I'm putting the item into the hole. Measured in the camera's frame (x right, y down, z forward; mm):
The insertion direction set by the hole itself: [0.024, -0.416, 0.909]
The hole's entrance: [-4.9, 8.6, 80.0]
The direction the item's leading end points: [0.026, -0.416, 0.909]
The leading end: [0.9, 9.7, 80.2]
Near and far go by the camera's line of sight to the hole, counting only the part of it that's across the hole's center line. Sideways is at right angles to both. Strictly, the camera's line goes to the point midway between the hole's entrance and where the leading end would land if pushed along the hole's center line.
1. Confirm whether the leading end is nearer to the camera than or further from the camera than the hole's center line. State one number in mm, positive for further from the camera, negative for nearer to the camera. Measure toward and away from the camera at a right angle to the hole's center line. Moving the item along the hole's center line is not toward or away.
0.6
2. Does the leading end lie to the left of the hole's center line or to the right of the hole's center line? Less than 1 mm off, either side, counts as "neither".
right
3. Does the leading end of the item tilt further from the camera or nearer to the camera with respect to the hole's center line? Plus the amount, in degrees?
0.0 deg
